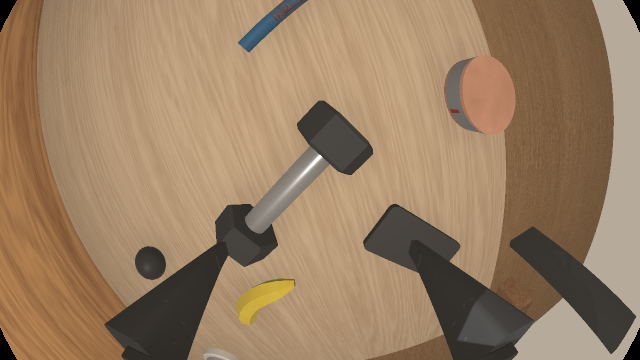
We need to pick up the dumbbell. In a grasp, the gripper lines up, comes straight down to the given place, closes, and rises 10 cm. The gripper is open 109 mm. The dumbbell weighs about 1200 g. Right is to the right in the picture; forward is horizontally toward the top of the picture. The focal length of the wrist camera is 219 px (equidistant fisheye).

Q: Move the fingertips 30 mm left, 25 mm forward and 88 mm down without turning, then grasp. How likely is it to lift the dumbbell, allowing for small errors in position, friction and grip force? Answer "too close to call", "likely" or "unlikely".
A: unlikely

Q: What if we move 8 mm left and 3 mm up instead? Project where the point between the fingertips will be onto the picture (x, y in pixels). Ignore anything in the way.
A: [303, 254]

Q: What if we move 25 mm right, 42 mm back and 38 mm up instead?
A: [363, 346]

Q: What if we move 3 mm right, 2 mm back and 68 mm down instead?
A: [321, 204]

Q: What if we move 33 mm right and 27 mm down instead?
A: [367, 226]
